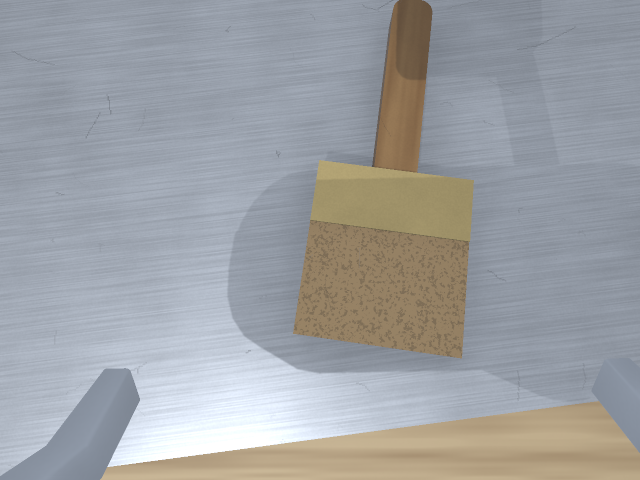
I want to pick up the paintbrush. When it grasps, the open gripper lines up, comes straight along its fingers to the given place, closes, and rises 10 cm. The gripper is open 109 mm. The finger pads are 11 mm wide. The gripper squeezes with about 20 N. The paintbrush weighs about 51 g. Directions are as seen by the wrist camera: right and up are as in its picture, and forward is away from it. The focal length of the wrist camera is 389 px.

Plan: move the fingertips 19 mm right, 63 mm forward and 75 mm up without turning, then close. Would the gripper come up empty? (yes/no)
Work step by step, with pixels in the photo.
Open fingertips: (258, 138) and (532, 132)
Their height above the table: 22 mm
Way in: clear.
Between the pads: nothing. They close 8 mm to the side of it.
Answer: yes

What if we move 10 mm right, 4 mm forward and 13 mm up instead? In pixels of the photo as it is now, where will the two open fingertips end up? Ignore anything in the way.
(183, 327) and (627, 318)

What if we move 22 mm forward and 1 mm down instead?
(171, 359) and (542, 351)

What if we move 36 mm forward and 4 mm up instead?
(187, 333) and (518, 326)

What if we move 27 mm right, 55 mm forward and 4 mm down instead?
(275, 340) and (563, 335)
